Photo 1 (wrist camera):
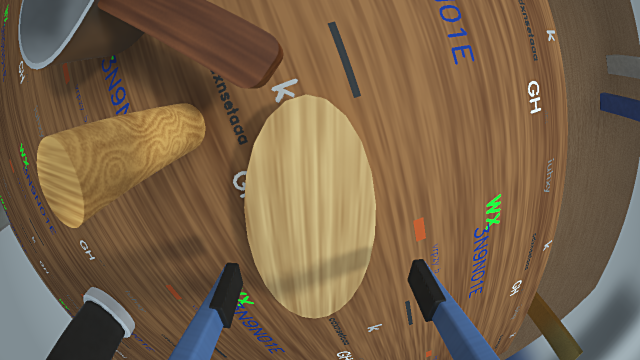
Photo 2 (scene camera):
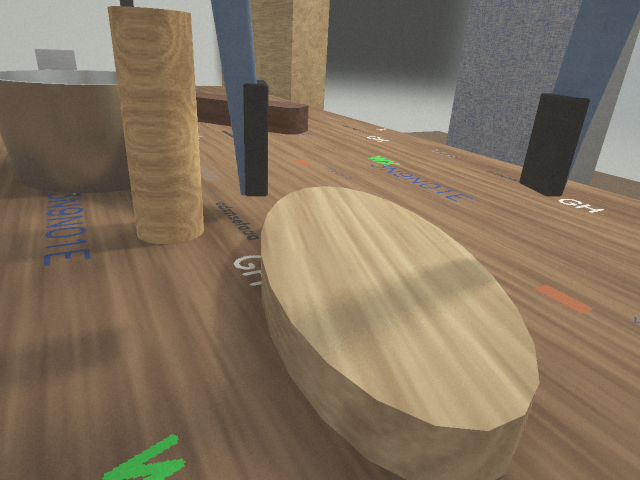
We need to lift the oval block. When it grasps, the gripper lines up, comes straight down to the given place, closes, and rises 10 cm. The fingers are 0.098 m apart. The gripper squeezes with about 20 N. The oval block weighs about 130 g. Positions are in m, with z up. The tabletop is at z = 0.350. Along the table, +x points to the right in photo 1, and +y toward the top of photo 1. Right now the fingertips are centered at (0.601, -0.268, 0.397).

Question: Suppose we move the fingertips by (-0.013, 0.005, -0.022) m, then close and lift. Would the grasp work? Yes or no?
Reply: No
